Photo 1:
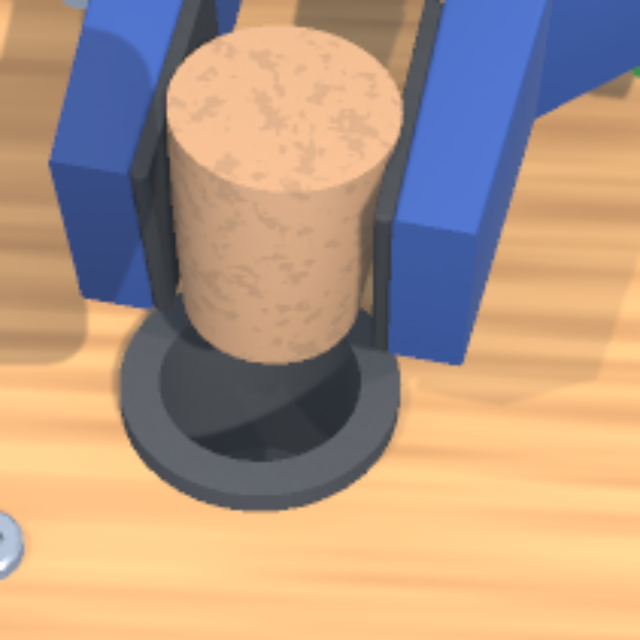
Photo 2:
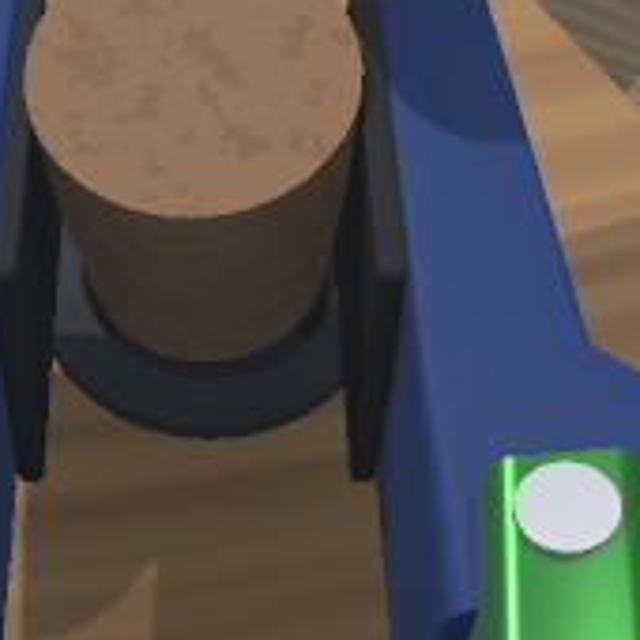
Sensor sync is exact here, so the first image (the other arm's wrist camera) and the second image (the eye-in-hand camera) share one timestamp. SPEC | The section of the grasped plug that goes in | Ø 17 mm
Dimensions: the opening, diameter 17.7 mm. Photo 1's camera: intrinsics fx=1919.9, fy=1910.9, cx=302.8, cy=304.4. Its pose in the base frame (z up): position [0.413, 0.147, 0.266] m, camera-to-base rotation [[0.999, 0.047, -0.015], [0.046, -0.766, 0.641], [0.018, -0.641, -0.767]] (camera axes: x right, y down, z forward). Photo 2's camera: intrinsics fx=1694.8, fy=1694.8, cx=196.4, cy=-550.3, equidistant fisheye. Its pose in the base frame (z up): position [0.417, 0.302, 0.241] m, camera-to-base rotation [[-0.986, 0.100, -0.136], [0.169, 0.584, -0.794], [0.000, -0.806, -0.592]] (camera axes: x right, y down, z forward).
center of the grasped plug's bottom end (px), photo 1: (271, 294)
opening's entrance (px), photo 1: (260, 379)
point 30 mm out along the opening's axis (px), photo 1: (260, 137)
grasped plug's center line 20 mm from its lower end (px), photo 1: (283, 129)
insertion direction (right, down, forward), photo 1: [-0.02, 0.64, 0.77]
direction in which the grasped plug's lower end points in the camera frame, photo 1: [-0.06, 0.63, 0.77]
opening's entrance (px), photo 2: (210, 264)
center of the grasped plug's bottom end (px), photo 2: (207, 255)
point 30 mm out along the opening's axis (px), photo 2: (213, 26)
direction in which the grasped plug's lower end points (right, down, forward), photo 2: [0.04, 0.81, 0.59]
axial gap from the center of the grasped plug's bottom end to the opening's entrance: 7.9 mm
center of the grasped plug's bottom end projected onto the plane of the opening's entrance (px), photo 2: (206, 306)
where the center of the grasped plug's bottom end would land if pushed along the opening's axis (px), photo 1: (271, 351)

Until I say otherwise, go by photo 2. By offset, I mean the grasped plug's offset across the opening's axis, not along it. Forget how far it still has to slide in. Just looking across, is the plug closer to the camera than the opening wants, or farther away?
closer

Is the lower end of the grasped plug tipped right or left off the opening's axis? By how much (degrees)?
right, 2°

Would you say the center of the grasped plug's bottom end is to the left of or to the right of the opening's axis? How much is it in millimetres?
left, 0.2 mm
